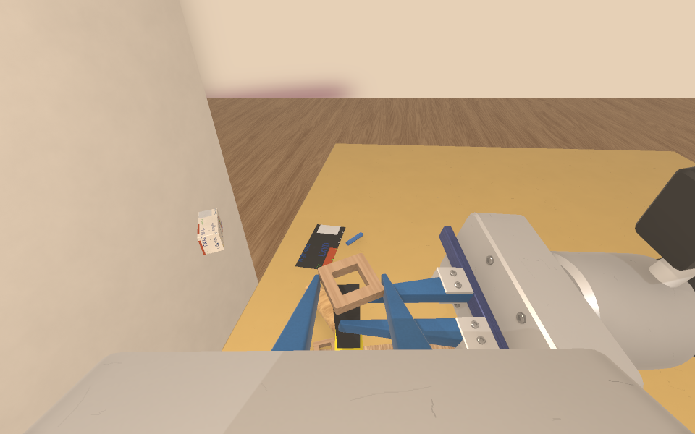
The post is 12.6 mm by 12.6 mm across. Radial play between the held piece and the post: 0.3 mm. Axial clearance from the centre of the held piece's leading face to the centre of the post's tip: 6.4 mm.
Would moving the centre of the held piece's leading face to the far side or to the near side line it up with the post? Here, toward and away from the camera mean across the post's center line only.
Near side

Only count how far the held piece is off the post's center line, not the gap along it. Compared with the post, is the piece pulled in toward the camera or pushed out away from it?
Pushed out

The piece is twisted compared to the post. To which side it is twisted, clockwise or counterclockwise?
Counterclockwise

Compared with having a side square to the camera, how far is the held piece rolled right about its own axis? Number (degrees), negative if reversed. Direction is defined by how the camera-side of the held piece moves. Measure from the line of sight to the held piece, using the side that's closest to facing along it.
+23

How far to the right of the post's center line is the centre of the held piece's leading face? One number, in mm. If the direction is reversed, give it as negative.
+2.0

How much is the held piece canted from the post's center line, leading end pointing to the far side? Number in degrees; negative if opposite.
0

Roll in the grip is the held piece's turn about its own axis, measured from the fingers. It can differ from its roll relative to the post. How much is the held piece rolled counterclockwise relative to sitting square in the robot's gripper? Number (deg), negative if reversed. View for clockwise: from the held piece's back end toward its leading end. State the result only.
+24
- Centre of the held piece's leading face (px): (350, 285)
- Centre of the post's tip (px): (346, 295)
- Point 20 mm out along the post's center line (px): (345, 269)
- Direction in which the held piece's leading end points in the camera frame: [0.02, 0.73, 0.68]
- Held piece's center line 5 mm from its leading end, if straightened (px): (349, 279)
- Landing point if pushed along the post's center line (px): (350, 293)
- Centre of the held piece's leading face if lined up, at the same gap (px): (346, 287)
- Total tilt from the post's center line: 1°
